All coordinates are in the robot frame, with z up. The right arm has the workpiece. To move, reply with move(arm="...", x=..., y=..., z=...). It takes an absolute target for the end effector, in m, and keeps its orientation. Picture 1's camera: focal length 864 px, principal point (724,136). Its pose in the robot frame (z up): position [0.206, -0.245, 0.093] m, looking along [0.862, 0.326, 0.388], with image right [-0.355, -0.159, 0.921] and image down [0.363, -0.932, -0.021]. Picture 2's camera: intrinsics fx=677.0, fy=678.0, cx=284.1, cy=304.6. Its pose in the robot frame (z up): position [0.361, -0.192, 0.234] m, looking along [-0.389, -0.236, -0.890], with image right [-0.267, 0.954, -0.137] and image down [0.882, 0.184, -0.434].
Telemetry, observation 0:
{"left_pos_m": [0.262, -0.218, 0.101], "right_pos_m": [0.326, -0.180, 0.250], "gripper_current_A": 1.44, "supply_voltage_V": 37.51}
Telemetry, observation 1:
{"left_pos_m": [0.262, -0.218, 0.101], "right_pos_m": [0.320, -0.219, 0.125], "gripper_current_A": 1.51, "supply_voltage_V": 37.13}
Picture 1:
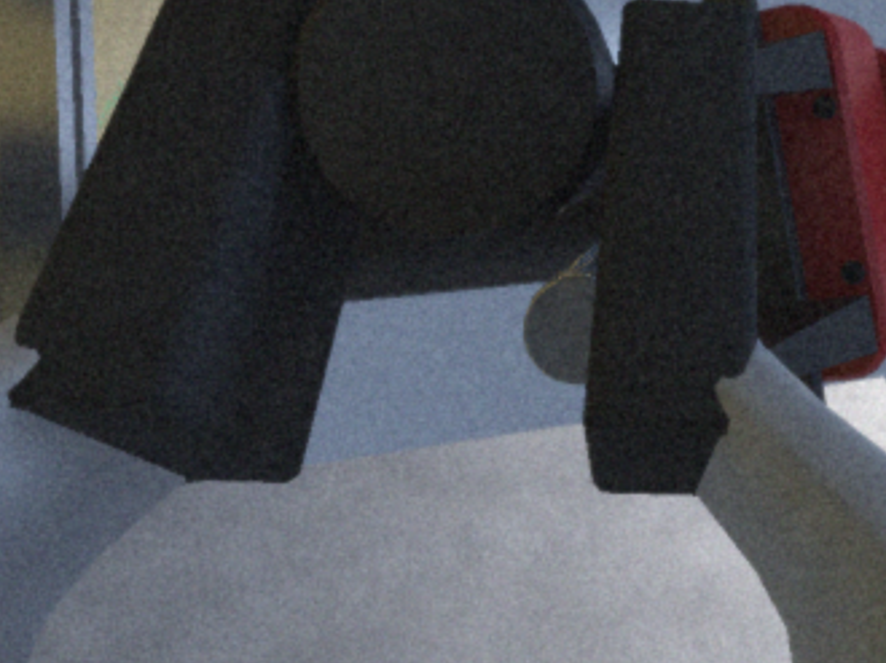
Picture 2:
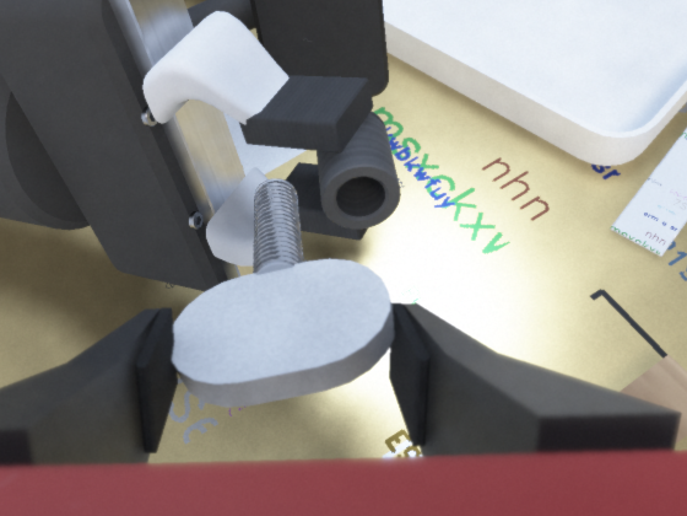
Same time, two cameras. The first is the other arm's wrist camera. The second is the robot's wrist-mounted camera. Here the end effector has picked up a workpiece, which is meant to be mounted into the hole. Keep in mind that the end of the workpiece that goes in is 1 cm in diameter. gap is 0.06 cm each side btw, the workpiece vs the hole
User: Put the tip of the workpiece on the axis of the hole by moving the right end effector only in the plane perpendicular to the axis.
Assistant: move(arm="right", x=0.315, y=-0.201, z=0.121)
